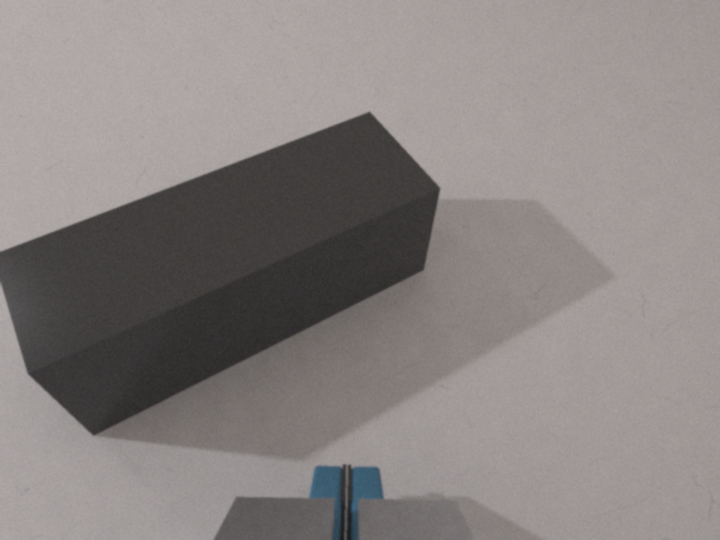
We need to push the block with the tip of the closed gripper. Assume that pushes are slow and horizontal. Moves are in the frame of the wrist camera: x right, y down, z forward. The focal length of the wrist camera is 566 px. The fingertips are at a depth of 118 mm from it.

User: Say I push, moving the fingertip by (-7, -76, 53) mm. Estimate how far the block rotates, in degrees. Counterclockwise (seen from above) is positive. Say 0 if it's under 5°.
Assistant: 40
